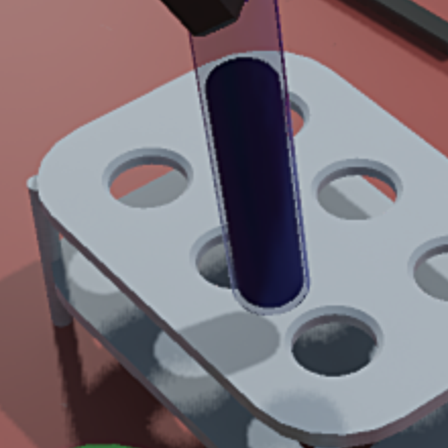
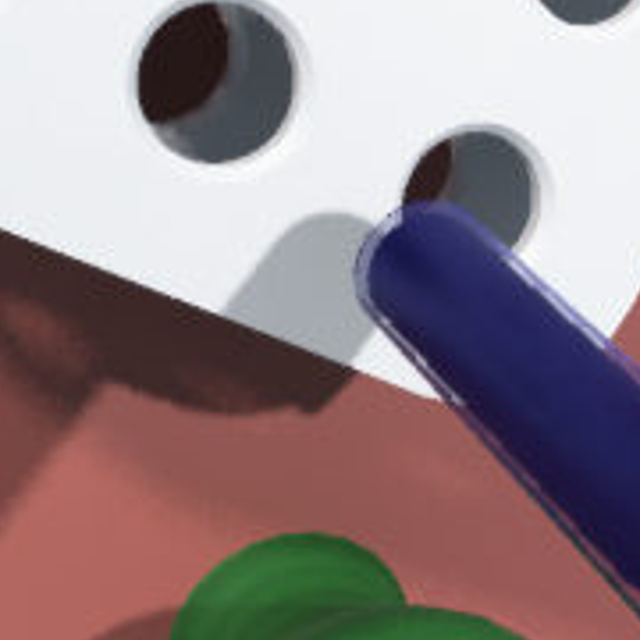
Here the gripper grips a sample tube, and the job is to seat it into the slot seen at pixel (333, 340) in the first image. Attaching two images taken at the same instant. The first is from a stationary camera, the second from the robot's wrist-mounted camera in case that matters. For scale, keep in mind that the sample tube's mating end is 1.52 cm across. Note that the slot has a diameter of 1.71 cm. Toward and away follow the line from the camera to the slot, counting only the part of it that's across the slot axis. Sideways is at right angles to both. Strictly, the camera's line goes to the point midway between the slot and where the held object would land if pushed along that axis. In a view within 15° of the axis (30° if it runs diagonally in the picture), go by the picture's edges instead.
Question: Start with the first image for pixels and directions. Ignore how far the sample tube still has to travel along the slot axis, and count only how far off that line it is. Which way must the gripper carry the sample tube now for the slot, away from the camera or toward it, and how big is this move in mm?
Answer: Toward the camera, 3.1 mm.
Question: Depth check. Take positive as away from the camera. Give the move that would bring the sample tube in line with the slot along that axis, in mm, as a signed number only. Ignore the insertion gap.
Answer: -3.1
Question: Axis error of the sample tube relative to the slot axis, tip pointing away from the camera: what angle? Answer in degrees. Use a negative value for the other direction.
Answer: 8
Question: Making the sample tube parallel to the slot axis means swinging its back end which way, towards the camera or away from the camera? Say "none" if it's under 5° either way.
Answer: away
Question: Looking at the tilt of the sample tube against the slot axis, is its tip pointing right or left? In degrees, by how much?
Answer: right, 3°
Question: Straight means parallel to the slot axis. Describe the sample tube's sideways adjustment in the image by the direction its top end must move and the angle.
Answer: Right, 3°
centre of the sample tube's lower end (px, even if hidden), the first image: x=271, y=286
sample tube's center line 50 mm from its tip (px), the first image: x=246, y=111
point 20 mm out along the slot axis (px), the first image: x=331, y=266
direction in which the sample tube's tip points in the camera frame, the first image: [0.05, 0.58, 0.81]
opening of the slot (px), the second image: x=477, y=209
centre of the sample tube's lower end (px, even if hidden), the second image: x=419, y=265
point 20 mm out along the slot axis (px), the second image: x=551, y=251
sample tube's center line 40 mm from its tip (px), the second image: x=590, y=436
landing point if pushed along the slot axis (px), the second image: x=378, y=237
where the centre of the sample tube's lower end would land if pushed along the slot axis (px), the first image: x=274, y=332
